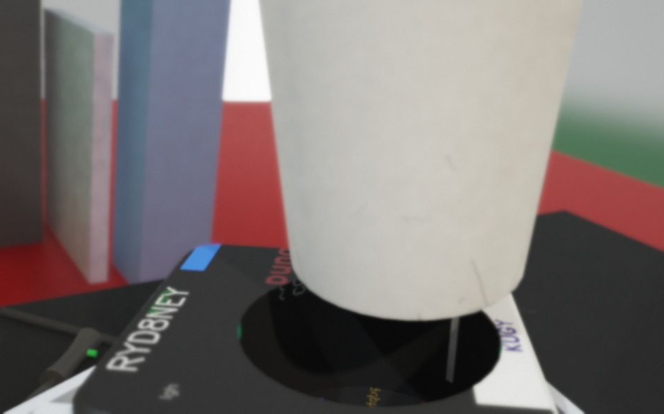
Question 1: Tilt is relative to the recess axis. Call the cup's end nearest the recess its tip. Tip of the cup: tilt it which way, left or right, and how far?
2° to the left

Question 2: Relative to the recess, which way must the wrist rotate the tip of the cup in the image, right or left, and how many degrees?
Left, 2 degrees

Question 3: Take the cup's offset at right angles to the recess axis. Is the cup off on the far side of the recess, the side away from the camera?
Yes

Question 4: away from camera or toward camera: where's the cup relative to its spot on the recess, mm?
away from camera, 9.9 mm

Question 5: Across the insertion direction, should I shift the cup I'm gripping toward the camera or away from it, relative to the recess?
I should shift it toward the camera.

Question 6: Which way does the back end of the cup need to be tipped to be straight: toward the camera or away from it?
The back end needs to be tipped away from the camera.

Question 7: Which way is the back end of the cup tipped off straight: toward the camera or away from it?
The back end is tipped toward the camera.

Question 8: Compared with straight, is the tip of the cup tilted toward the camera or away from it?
The tip is tilted 7° away from the camera.

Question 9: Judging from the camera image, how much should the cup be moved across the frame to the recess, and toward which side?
4.8 mm toward the left

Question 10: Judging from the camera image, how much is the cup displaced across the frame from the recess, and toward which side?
4.8 mm toward the right

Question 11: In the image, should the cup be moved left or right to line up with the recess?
Left
